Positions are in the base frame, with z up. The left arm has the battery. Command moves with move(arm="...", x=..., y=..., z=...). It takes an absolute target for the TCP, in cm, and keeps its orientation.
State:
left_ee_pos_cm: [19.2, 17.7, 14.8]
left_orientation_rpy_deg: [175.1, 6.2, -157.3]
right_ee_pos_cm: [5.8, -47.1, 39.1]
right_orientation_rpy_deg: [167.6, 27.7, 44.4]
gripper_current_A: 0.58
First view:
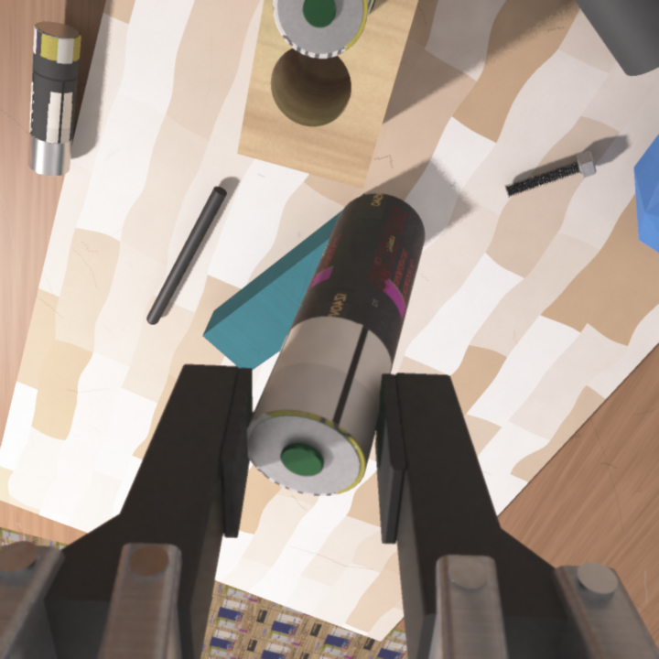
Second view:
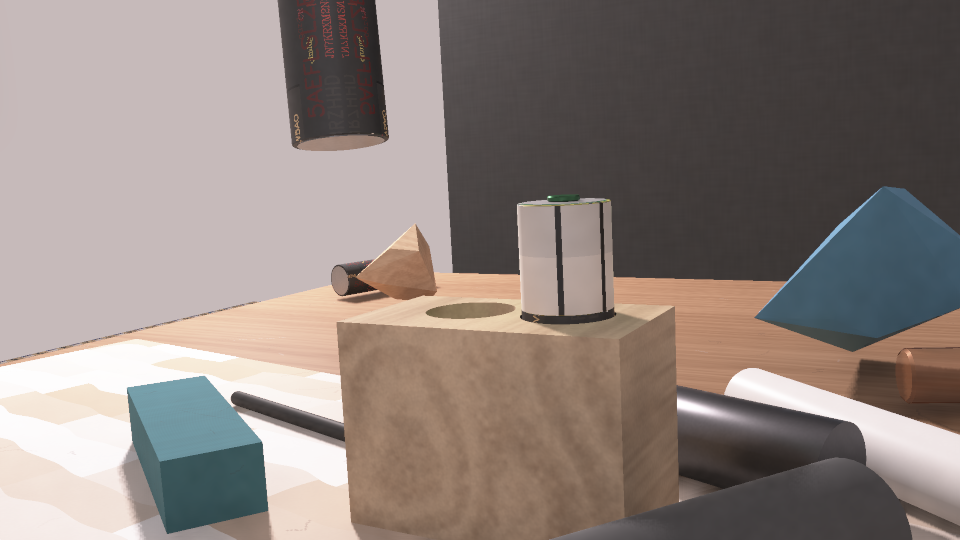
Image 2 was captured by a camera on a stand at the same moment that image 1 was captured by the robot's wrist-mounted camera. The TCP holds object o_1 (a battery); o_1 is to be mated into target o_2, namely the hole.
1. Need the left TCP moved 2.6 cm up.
move(arm="left", x=19.2, y=17.7, z=17.4)
